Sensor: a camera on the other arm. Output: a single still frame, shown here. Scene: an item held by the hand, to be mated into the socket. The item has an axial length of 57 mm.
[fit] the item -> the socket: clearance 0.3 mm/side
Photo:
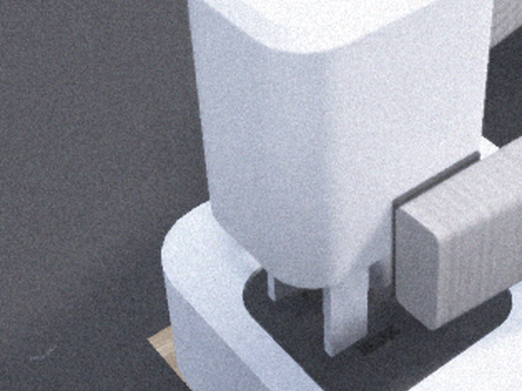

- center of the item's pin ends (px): (345, 298)
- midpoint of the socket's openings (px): (377, 295)
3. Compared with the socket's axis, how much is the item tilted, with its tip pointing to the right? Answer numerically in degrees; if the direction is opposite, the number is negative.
1
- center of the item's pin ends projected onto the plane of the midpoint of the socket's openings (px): (345, 311)
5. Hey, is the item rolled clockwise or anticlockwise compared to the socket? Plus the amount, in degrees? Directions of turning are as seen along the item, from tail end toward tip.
0 degrees
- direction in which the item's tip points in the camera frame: [0.01, 0.77, 0.63]
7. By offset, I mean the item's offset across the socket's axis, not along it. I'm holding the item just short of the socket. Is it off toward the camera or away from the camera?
It's off toward the camera.
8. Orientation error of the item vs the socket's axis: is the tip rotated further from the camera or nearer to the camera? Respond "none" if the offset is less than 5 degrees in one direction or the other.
none
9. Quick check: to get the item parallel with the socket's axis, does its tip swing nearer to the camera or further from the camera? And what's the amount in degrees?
1 degree further
